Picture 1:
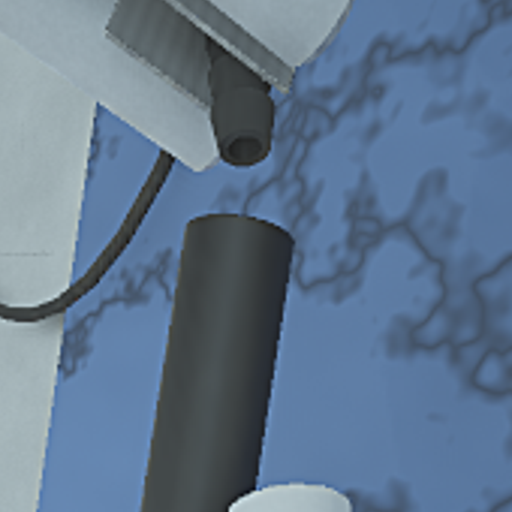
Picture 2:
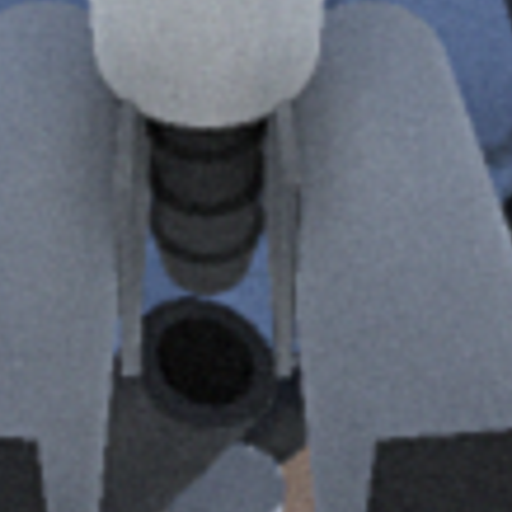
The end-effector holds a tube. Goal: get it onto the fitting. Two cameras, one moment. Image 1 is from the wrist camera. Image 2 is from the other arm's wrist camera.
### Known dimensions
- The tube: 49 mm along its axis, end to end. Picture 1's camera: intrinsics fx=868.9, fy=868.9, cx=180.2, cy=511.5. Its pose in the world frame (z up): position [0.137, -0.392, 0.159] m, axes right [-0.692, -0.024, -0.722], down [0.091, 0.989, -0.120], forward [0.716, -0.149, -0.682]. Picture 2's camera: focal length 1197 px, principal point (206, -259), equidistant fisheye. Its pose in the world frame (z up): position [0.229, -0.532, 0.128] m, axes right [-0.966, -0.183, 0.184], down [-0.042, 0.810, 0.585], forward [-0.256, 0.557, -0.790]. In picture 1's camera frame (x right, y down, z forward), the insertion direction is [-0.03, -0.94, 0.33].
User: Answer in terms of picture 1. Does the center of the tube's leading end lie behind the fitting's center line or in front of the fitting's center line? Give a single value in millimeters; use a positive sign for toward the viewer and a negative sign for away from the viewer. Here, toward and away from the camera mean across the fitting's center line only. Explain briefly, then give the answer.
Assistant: Picture 1: leading end at (239, 234), fitting at (244, 148)
Picture 2: leading end at (206, 361), fitting at (206, 260)
Let g be the gap along the axis, d the offset away from picture 1's camera, and s the offset to the right in picture 1
s ≈ -1.2 mm
In picture 1 it looks 9.4 mm out along the axis: 0.75 g + 0.66 d = 9.4
In picture 2 it looks 8.7 mm out along the axis: 0.56 g - 0.52 d - 0.65 s = 8.7
Solving: g = 13.3 mm, d = -0.9 mm
Answer: 0.9
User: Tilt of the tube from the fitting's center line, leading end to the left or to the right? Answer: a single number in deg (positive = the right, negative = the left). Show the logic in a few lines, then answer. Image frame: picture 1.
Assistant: Leading end at (239, 234)
30 mm back along its center line: (200, 481)
If it were straight, that would be at (254, 466)
The difference has a component of 57.0 px to the left
At about 8.79 px/mm, that's 57.0 / 8.79 = 6.5 mm
Its back end leans asin(6.5 / 30) = 13° that way, so its leading end points to the right
Answer: 13
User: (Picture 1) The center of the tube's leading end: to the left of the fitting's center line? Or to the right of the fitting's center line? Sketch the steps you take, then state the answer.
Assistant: Leading end at (239, 234), fitting at (244, 148)
Gap along the axis ≈ 13.4 mm
Pushed straight on, it lands at (234, 144)
Its miss has a component of 9.8 px to the left
Scale that way ≈ 8.02 px/mm
Offset = 9.8 / 8.02 = 1.2 mm
Answer: left
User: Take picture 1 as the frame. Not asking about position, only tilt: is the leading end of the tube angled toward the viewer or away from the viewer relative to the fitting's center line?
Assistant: toward
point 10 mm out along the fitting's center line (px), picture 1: (248, 214)
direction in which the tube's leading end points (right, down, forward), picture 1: [0.16, -0.99, 0.02]
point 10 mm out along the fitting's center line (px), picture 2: (206, 326)
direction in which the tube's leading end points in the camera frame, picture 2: [0.36, -0.79, -0.49]
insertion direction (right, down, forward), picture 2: [0.00, -0.85, -0.52]
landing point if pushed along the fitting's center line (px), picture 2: (206, 277)
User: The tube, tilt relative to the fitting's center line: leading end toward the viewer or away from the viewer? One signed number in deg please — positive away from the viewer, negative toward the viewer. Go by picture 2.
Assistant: -1
